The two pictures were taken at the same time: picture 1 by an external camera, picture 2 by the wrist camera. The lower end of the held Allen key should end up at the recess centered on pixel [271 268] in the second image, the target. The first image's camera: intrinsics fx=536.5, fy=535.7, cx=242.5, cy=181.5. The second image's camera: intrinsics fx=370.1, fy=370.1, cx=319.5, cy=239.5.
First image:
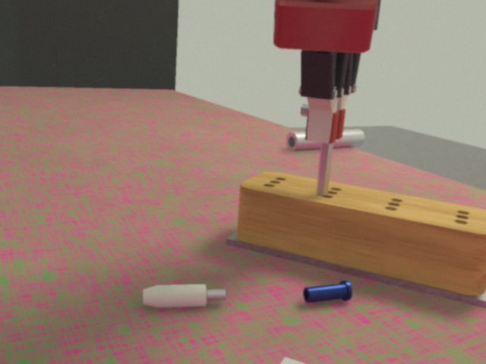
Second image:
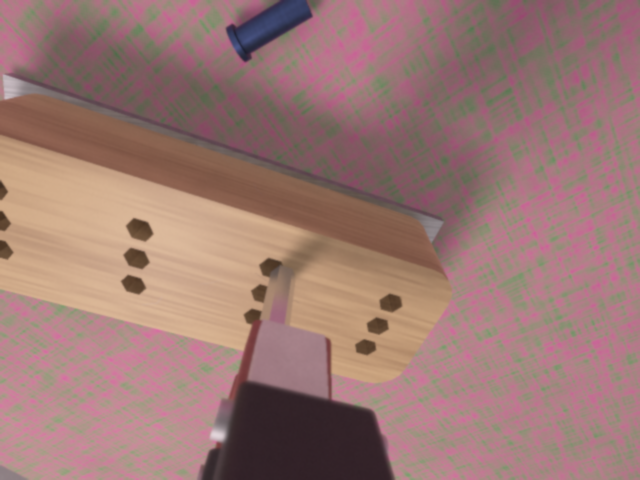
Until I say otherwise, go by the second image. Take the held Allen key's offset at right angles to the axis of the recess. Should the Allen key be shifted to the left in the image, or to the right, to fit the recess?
It should be shifted to the left.
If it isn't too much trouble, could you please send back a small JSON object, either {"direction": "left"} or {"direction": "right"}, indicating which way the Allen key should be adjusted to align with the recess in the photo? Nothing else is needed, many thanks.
{"direction": "left"}
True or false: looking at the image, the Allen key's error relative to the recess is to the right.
True
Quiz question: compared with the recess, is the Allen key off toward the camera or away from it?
Away from it
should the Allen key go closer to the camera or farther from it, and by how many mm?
closer to the camera, 1.3 mm
